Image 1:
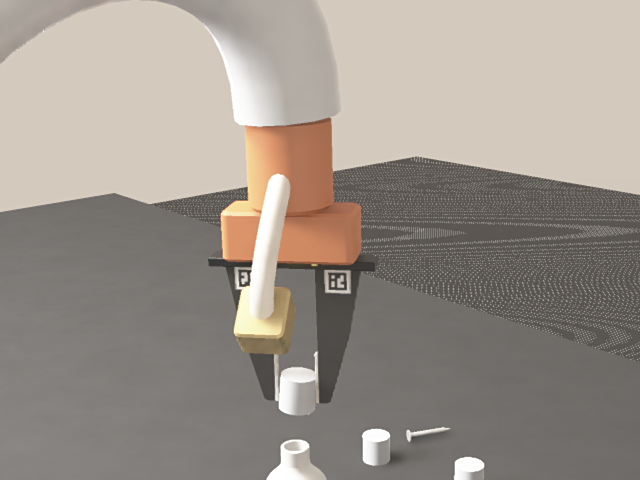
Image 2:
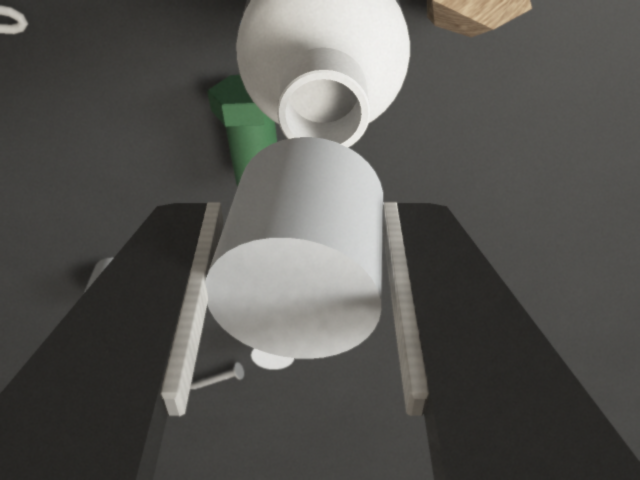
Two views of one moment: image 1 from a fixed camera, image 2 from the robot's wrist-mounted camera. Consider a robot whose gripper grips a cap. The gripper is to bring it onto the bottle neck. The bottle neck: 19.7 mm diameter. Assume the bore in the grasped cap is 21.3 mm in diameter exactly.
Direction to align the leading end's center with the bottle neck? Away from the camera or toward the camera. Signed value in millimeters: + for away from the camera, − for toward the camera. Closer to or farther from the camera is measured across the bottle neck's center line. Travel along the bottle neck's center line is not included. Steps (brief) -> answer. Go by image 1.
Image 1: leading end at x=296, y=407, bottle neck at x=295, y=446
Image 2: leading end at x=311, y=198, bottle neck at x=323, y=115
Let g be the gap along the axis, d the offset away from image 1's camera, and s the offset to the right in image 1
s ≈ 2.2 mm
In image 1 it looks 25.8 mm out along the axis: 0.89 g + 0.46 d = 25.8
In image 2 it looks 14.0 mm out along the axis: 0.48 g + 0.86 d + 0.19 s = 14.0
Solving: g = 29.3 mm, d = -0.5 mm
Final answer: 0.5
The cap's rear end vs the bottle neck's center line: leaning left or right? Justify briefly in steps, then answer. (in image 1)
Leading end at x=296, y=407
20 mm back along its center line: x=298, y=380
If it were straight, that would be at x=296, y=380
The difference has a component of 2.8 px right
At about 1.47 px/mm, that's 2.8 / 1.47 = 1.9 mm
Its rear end leans asin(1.9 / 20) = 5° that way, so its leading end points left
Final answer: right
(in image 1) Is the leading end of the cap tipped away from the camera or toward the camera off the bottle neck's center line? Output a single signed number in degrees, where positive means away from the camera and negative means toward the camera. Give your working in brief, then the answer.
If it were straight, the cap would be seen about 65° from end-on
It's seen about 64° from end-on
Its rear end leans 65 - 64 = 1° toward the camera, so its leading end points away from the camera
Final answer: 1
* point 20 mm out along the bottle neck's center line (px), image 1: x=294, y=419
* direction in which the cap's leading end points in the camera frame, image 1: [-0.07, 0.96, 0.28]
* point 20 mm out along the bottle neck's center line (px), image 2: x=324, y=168
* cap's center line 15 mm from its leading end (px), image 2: x=300, y=258
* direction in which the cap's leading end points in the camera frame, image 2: [0.10, -0.66, 0.74]
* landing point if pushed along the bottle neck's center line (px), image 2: x=312, y=115
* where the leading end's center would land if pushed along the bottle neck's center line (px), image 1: x=298, y=446
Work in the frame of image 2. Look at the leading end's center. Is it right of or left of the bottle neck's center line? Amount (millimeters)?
2.3 mm left
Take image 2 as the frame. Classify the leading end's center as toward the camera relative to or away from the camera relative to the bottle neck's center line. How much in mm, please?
0.1 mm away
